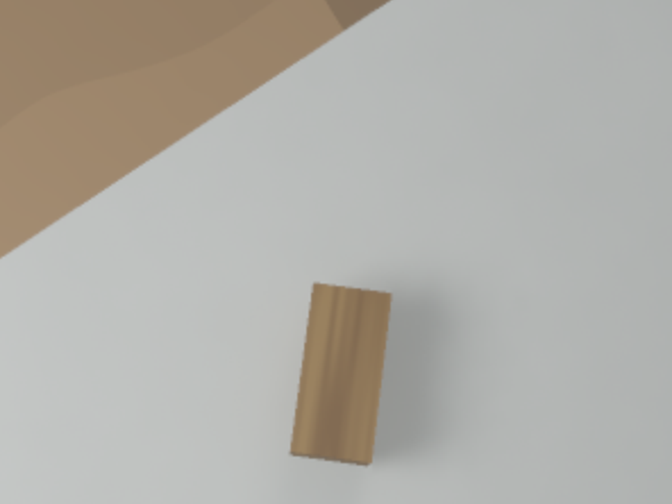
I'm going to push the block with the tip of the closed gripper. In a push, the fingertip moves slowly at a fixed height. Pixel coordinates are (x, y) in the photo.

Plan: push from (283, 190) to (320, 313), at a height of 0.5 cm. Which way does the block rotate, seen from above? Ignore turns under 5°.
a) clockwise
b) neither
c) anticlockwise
b

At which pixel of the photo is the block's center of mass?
(340, 375)
